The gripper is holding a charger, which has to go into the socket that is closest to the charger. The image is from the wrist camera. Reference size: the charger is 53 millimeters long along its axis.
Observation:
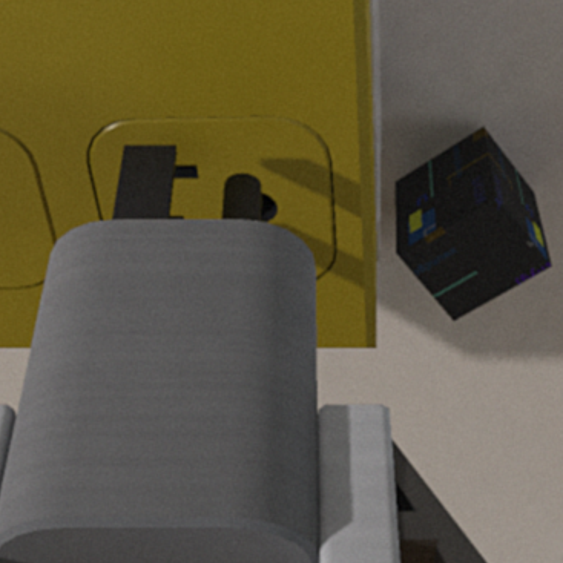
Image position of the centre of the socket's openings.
[214, 208]
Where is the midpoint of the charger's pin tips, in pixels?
[196, 183]
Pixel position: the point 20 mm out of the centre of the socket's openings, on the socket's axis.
[195, 312]
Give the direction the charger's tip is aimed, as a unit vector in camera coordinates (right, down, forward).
[0.00, -0.71, 0.71]
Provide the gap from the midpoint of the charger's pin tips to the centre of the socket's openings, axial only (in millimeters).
7.3 mm
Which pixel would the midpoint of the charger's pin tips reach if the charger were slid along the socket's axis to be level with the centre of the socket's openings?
[203, 149]
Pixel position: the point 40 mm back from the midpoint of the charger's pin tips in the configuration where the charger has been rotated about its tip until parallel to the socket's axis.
[141, 438]
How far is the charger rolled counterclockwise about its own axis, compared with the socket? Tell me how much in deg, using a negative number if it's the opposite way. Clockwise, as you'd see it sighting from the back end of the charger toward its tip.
-4
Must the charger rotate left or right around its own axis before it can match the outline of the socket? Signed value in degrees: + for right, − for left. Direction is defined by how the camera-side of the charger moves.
-4
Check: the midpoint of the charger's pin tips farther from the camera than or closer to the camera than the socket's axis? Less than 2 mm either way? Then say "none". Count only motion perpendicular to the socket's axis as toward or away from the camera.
Closer
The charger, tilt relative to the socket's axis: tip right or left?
Left
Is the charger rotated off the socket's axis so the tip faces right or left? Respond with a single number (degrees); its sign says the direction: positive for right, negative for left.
-5
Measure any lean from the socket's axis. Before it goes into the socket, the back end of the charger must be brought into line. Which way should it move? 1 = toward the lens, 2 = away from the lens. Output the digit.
1
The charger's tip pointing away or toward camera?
toward
